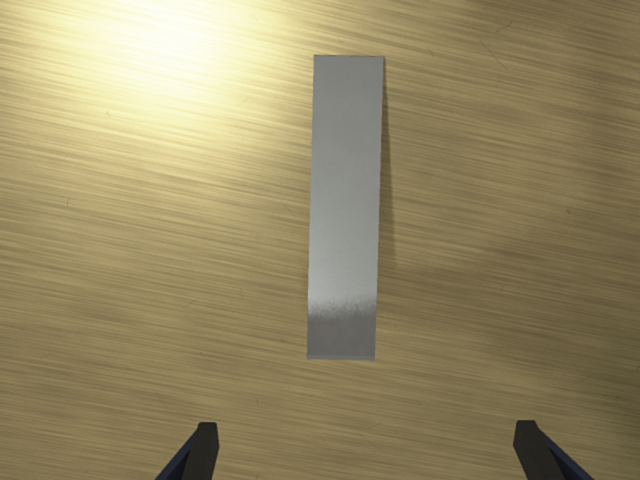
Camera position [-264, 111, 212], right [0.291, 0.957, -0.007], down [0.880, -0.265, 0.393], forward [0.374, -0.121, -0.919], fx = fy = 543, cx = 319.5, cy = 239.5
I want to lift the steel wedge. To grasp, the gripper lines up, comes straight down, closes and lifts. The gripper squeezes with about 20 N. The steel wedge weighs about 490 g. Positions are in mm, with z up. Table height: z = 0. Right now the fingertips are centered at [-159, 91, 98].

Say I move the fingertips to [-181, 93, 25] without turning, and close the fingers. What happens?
It's held firmly, and lifts cleanly.
